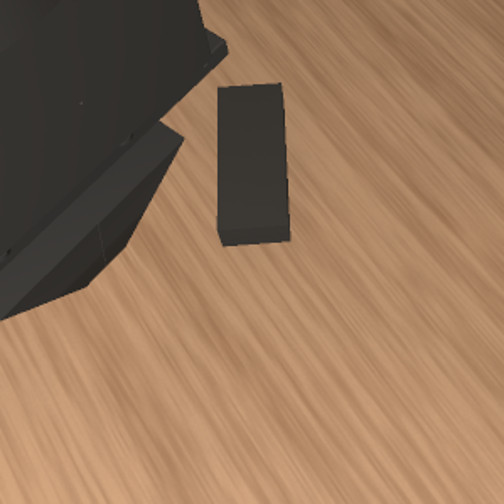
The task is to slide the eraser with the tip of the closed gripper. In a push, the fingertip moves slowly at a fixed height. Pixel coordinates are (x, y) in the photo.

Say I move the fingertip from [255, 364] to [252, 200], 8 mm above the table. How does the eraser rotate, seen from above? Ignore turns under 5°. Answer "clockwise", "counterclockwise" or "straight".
straight
